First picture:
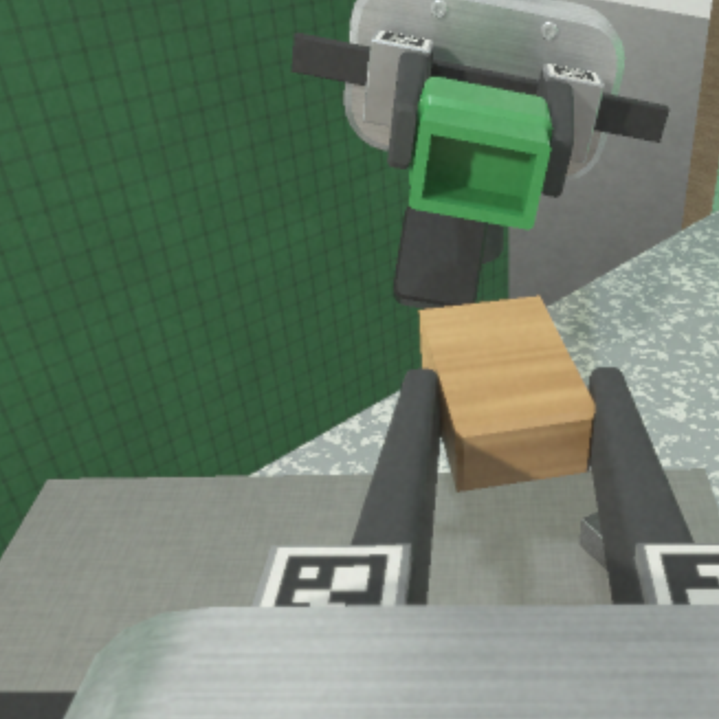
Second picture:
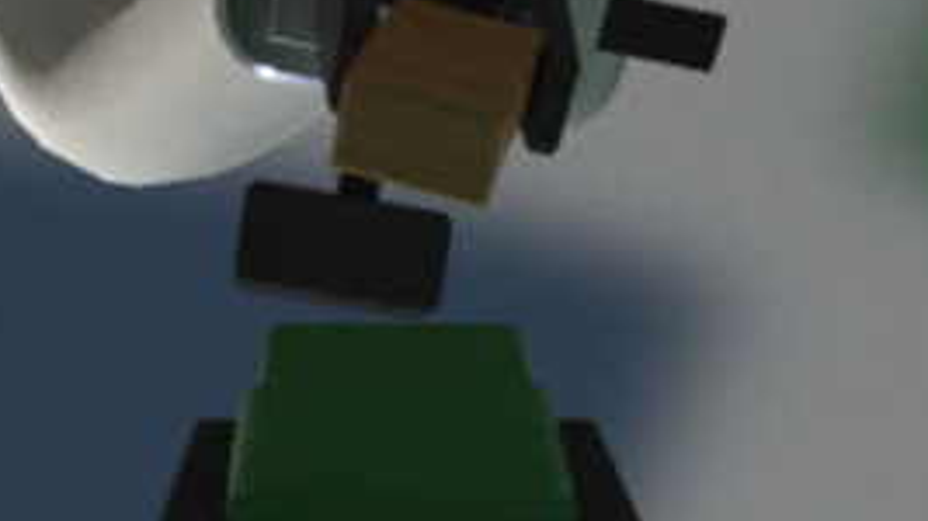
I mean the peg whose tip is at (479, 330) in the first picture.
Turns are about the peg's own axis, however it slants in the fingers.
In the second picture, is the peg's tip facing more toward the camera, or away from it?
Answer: Toward
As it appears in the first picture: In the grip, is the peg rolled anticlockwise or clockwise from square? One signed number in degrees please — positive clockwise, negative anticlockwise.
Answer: 1
